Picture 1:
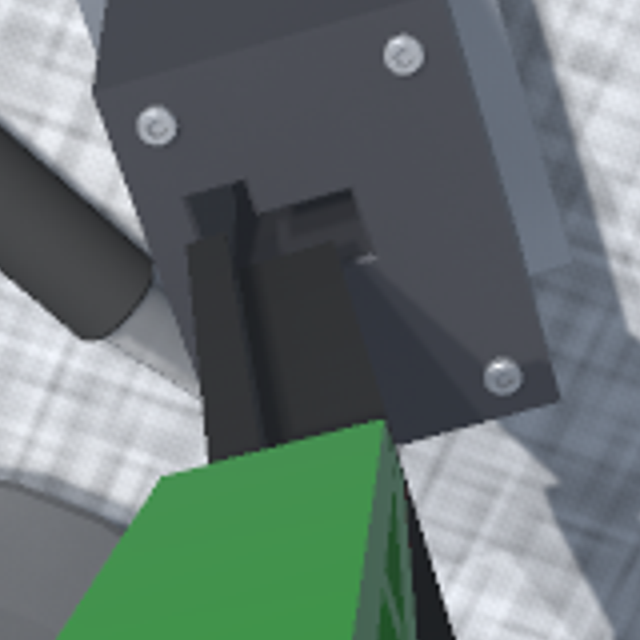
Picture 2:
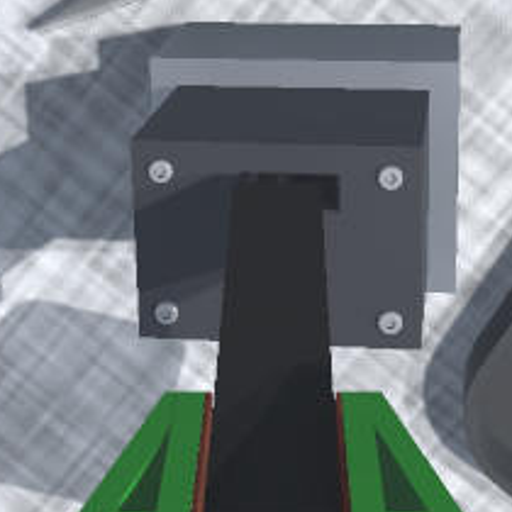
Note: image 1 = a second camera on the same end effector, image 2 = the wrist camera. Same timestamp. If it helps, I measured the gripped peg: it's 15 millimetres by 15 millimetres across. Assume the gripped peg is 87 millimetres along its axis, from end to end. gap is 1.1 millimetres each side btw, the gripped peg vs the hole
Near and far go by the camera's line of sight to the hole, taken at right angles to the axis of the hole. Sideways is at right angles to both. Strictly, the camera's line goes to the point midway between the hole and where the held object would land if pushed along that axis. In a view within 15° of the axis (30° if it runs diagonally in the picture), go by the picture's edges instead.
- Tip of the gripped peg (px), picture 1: (272, 285)
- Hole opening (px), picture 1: (286, 245)
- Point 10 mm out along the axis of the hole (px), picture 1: (288, 290)
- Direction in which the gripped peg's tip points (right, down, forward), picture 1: [-0.10, -0.20, 0.98]
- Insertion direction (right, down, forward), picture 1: [-0.05, -0.35, 0.94]
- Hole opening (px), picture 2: (289, 220)
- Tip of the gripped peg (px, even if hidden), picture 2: (277, 220)
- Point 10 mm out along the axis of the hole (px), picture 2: (281, 241)
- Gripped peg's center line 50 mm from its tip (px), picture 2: (274, 381)
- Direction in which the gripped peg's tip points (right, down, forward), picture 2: [0.00, -0.33, 0.94]
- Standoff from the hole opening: 5.4 mm
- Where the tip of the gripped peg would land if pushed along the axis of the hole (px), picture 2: (281, 209)
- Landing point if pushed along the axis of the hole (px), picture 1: (272, 260)
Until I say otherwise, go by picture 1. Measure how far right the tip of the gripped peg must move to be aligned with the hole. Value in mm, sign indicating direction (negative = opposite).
1.6
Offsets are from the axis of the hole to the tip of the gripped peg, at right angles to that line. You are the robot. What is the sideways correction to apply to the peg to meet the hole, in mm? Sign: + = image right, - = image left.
+1.6 mm
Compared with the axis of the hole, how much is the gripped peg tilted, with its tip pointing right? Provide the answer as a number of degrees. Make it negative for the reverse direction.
-4
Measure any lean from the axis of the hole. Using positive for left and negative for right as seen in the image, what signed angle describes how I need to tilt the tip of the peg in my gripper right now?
-4°
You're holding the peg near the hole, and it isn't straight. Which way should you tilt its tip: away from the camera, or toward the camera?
toward
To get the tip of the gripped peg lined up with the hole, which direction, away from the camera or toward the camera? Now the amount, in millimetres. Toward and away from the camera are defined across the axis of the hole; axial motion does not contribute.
Toward, 1.8 mm
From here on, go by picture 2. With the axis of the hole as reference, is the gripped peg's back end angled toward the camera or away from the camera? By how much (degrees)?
Away, 3°
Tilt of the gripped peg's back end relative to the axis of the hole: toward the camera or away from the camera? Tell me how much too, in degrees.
Away, 3°
